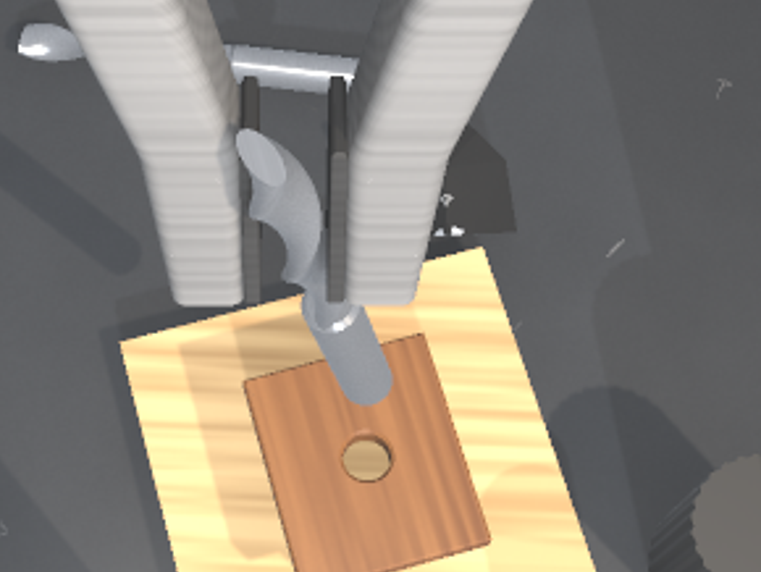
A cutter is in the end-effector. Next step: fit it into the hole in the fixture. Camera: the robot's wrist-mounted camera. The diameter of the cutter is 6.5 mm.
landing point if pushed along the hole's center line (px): (358, 445)
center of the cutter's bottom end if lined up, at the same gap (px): (377, 394)
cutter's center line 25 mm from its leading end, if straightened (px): (376, 315)
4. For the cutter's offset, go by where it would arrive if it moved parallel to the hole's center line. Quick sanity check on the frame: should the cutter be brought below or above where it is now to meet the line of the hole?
Below
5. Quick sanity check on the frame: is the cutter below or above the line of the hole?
Above
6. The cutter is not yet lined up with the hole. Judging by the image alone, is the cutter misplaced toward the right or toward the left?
Toward the left
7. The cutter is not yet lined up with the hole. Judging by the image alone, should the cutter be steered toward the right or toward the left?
Toward the right
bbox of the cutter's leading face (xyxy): [347, 362, 387, 401]
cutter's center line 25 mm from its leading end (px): (336, 317)
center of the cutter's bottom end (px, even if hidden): (367, 382)
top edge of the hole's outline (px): (366, 432)
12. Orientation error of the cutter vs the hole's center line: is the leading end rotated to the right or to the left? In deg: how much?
10° right
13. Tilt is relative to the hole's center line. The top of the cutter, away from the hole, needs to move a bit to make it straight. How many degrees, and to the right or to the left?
10° to the right
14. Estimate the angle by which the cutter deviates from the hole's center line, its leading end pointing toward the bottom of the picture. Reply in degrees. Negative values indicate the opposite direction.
0
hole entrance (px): (367, 456)
